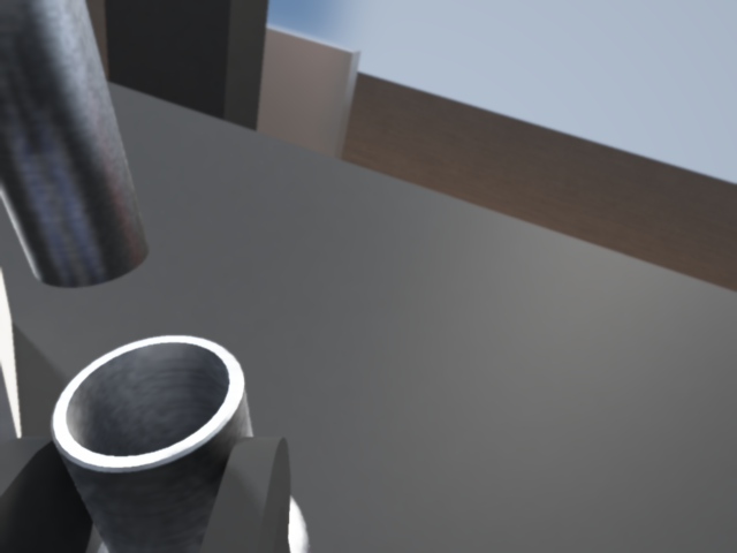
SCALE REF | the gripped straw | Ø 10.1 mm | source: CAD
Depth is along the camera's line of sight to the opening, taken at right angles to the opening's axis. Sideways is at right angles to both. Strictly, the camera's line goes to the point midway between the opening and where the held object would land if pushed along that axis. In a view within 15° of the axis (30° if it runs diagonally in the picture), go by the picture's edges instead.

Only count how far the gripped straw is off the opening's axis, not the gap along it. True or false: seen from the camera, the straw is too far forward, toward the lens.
True
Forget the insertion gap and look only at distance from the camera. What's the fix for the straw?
Move it away from the camera.
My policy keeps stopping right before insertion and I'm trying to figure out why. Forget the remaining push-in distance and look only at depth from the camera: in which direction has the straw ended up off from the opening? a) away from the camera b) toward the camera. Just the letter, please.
b
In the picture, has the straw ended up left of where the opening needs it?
Yes
